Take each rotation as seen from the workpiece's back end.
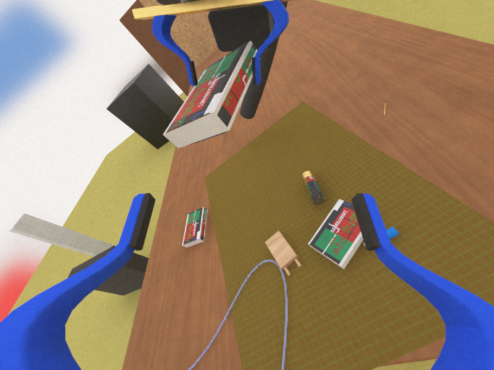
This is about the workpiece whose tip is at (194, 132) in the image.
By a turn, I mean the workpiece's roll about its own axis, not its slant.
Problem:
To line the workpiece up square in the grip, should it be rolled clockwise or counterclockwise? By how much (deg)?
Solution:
25° counterclockwise
